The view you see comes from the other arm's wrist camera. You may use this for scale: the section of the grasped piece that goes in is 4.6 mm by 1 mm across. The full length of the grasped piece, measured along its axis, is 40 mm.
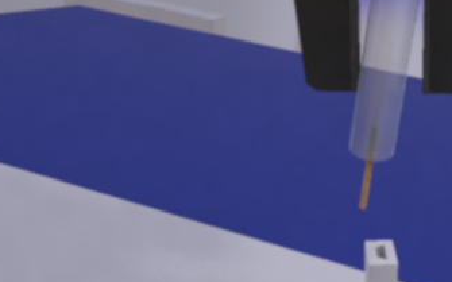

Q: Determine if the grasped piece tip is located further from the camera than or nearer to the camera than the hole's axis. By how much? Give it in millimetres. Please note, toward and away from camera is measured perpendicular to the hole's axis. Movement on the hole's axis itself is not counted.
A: 5 mm further
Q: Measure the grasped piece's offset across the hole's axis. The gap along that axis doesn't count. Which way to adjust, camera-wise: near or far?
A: Near.
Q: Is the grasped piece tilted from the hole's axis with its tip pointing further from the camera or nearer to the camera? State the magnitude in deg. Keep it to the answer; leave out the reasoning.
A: 0°
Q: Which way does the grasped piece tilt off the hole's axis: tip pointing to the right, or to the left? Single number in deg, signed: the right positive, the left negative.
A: -8
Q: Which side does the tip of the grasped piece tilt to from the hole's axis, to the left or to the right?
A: left
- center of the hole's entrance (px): (381, 252)
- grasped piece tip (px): (362, 204)
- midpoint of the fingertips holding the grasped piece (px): (390, 90)
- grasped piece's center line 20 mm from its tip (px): (381, 84)
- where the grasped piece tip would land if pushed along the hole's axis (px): (362, 238)
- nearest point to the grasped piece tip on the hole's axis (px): (381, 217)
